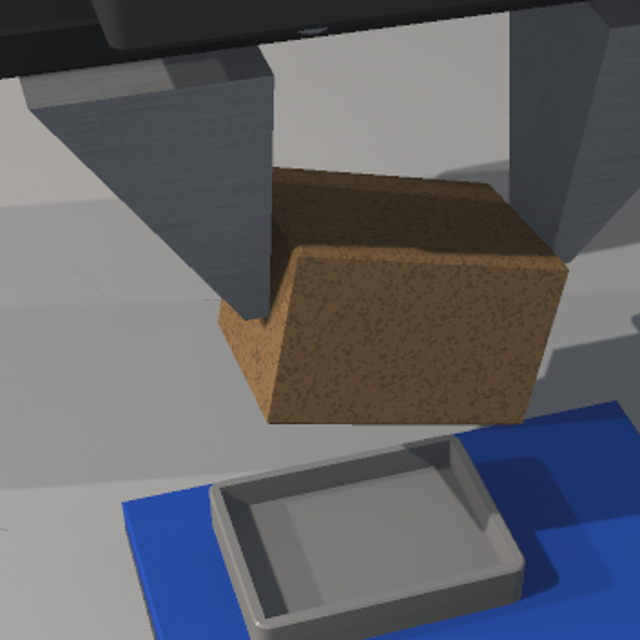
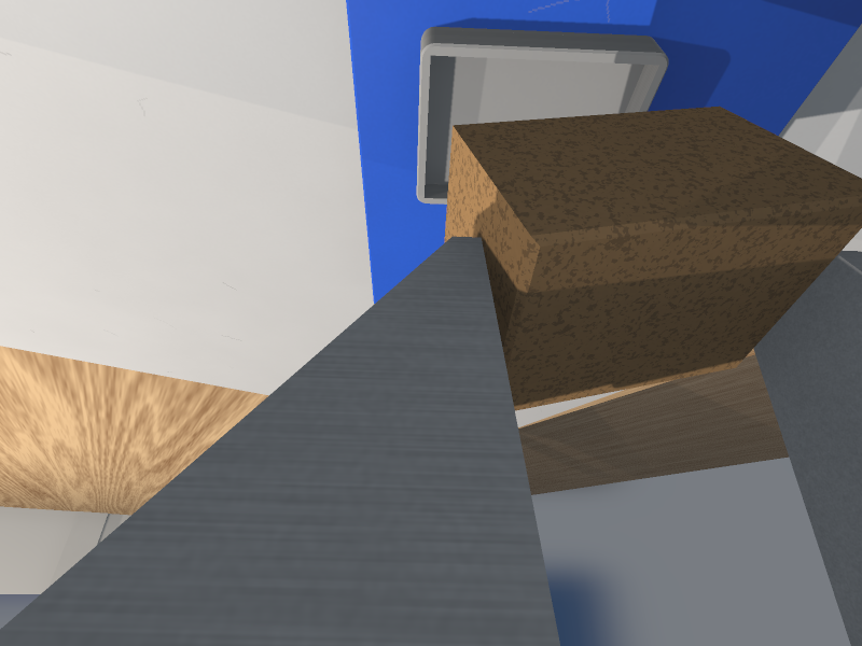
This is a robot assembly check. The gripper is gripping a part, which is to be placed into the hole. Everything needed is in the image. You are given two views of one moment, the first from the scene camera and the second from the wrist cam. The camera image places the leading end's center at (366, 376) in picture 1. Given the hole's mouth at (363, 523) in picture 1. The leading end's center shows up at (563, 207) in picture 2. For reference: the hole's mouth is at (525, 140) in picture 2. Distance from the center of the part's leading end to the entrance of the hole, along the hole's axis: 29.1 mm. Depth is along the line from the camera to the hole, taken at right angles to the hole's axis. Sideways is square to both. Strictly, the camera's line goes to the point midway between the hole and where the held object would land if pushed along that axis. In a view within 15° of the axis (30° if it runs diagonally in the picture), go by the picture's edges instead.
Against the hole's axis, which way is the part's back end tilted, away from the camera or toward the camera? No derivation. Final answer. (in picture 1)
away
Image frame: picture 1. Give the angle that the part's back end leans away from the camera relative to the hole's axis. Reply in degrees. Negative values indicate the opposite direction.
11
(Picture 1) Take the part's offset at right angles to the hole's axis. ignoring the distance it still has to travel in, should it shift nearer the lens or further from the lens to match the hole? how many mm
nearer the lens, 5 mm
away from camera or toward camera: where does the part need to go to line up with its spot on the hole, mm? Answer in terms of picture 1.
toward camera, 5 mm
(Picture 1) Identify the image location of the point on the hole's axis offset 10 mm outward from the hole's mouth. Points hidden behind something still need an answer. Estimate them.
(364, 482)
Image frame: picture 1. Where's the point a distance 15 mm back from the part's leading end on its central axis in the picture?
(385, 293)
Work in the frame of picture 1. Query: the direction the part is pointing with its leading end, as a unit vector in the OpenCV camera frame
[-0.20, 0.80, 0.56]
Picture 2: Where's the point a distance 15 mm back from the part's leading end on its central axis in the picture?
(608, 260)
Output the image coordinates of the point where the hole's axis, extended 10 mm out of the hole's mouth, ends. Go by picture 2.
(532, 166)
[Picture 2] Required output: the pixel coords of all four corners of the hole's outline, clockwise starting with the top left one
(430, 55), (659, 65), (597, 204), (424, 198)
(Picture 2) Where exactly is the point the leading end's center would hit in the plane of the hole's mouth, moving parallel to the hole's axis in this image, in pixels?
(538, 121)
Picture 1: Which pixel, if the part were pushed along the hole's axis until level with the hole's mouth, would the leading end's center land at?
(365, 504)
